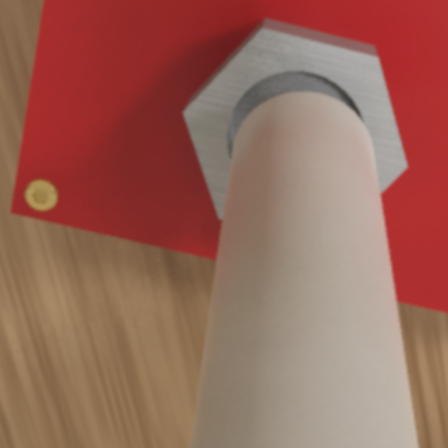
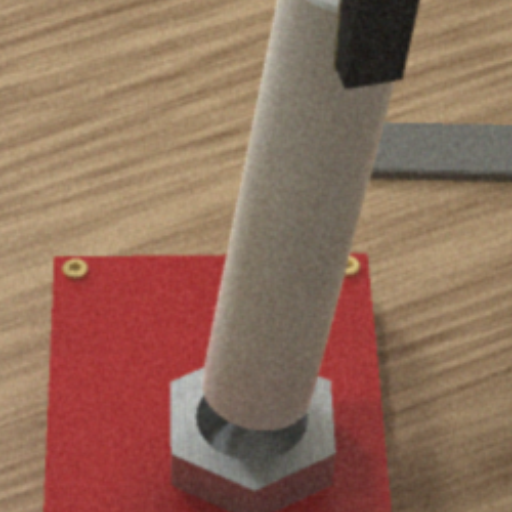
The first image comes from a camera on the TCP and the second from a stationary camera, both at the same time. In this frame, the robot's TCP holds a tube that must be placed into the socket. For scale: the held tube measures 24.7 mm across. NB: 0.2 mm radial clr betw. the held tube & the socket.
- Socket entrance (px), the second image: (251, 417)
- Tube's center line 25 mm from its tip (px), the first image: (303, 222)
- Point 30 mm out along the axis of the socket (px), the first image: (292, 189)
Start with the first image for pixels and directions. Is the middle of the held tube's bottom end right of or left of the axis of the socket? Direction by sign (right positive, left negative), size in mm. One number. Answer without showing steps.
1.3
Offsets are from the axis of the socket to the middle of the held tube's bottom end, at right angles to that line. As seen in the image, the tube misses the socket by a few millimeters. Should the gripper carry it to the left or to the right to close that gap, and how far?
To the left, 1.3 mm
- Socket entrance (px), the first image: (296, 140)
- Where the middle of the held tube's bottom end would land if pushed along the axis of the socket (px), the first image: (303, 147)
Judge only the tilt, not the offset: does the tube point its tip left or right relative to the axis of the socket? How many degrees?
0.8° left
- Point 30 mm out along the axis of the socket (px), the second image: (256, 327)
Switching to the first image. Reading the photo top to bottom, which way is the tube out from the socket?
Toward the bottom
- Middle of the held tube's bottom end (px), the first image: (303, 158)
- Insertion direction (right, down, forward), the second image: [0.06, 0.62, 0.78]
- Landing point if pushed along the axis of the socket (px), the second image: (255, 411)
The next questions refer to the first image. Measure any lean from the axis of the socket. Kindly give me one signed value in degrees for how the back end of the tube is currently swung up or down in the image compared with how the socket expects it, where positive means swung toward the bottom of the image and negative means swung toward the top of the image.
+7.4°
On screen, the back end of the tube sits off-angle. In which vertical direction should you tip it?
Up
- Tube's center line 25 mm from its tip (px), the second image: (275, 309)
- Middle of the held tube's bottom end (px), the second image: (256, 388)
